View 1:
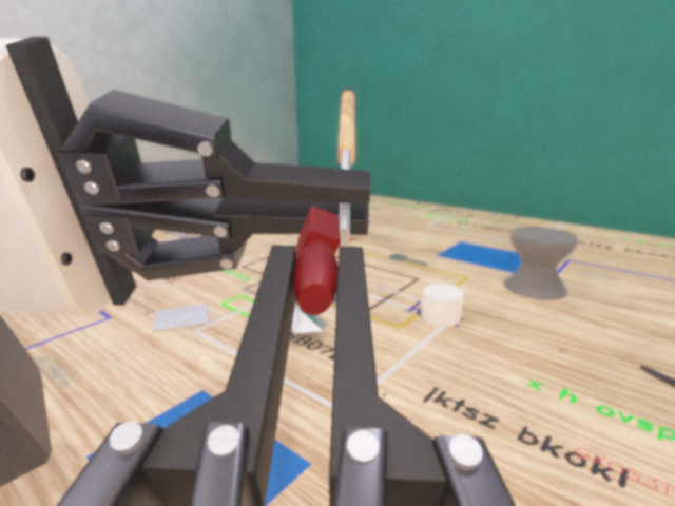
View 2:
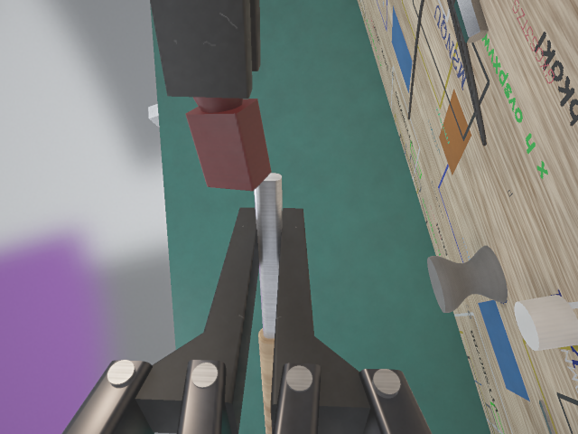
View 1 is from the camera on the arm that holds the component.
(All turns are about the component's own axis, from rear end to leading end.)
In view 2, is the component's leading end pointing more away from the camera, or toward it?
away
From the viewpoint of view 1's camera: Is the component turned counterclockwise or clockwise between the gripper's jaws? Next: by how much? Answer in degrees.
clockwise, 22 degrees
